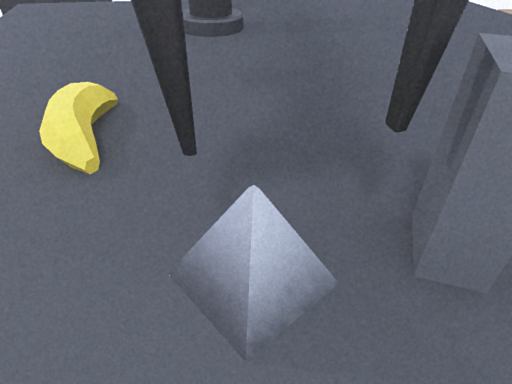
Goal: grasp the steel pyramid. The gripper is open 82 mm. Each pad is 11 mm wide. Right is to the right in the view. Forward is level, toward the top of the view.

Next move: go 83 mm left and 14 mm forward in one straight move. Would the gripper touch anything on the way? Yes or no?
No
